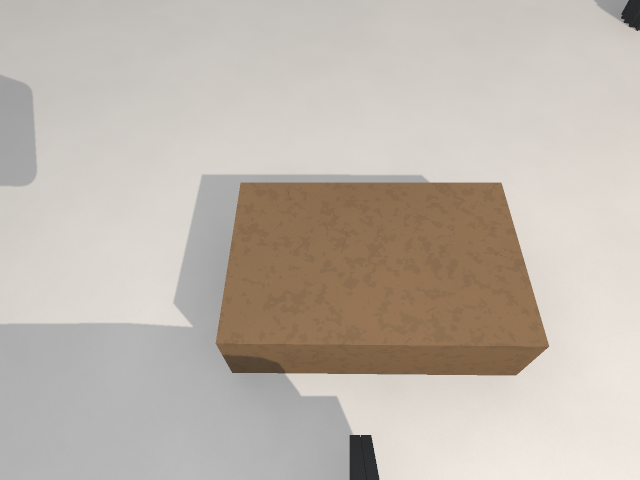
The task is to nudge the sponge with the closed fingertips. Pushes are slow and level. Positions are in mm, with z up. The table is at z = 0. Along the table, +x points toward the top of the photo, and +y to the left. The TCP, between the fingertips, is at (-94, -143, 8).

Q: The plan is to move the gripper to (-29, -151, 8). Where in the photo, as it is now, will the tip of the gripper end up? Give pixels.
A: (370, 276)

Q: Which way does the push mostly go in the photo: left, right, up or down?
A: up

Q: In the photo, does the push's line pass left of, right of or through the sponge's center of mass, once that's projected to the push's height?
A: Through it

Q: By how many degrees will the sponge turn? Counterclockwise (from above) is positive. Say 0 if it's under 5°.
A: 0

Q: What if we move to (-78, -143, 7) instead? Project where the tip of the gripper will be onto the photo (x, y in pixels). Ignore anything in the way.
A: (357, 410)
